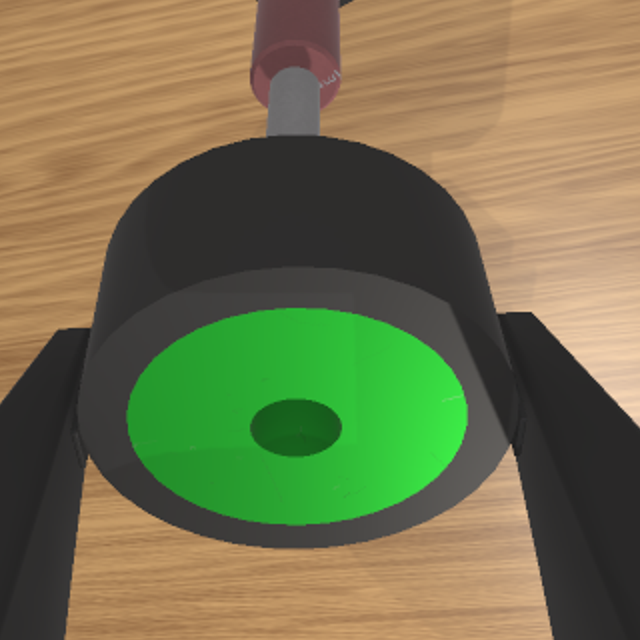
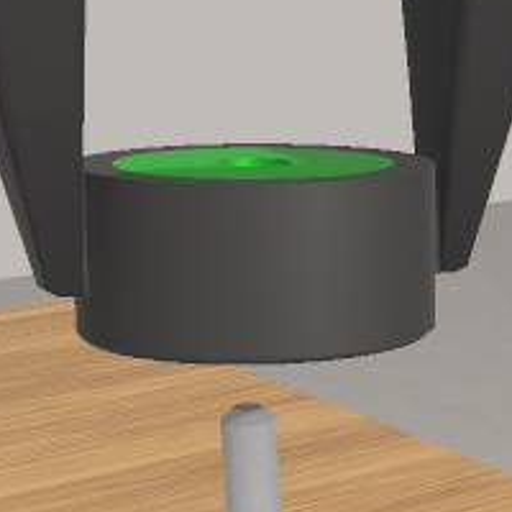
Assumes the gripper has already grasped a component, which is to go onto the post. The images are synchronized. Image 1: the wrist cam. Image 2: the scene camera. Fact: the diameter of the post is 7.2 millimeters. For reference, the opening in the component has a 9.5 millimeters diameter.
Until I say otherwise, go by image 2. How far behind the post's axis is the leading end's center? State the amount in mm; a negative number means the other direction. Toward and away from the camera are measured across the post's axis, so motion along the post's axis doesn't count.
-6.1
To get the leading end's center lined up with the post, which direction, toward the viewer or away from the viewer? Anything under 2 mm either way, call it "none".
Away
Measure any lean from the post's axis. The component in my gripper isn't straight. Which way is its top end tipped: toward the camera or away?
Away from the camera.
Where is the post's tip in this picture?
(246, 406)
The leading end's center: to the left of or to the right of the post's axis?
Right
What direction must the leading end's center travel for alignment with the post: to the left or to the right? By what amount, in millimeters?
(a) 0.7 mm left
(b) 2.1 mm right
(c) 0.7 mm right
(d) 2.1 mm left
d
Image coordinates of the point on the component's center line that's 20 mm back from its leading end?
(255, 173)
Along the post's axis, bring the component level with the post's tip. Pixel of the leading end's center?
(263, 418)
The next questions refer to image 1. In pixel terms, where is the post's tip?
(290, 182)
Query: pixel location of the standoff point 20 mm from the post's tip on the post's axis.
(285, 297)
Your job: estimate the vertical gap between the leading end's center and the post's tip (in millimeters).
11.8 mm
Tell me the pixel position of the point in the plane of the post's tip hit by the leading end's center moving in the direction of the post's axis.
(293, 220)
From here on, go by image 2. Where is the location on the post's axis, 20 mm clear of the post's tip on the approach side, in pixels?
(237, 258)
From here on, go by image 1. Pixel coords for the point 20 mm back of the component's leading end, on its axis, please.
(295, 417)
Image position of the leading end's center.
(291, 285)
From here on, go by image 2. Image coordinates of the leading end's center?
(258, 329)
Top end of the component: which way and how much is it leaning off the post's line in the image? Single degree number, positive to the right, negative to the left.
2°
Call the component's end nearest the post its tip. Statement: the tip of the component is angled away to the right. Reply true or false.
false
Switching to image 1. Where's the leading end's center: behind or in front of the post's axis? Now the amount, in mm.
Behind, 6.4 mm
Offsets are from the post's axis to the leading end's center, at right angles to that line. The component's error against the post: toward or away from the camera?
Away
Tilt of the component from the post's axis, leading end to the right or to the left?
Left
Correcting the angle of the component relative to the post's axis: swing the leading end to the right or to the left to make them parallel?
Right
